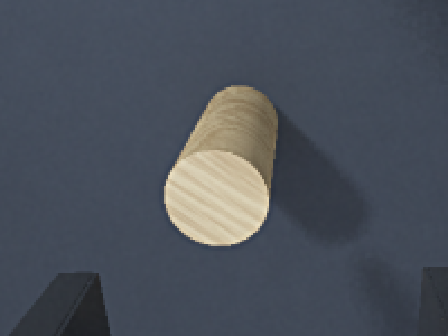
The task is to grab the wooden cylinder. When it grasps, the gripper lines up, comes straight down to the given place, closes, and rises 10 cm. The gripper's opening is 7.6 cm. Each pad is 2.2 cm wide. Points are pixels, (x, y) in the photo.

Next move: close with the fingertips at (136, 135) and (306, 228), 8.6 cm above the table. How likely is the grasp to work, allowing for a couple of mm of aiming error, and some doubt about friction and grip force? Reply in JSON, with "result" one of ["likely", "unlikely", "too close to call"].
{"result": "likely"}
